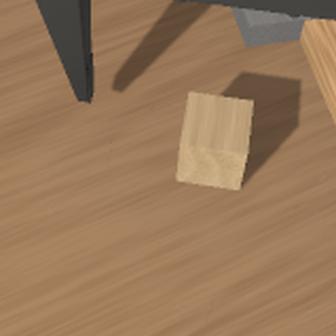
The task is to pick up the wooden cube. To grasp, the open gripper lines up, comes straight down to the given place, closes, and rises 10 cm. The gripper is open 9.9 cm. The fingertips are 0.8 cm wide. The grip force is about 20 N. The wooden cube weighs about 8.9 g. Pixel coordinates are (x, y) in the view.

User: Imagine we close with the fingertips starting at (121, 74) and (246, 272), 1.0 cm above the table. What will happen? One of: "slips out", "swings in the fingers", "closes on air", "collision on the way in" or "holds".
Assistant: slips out
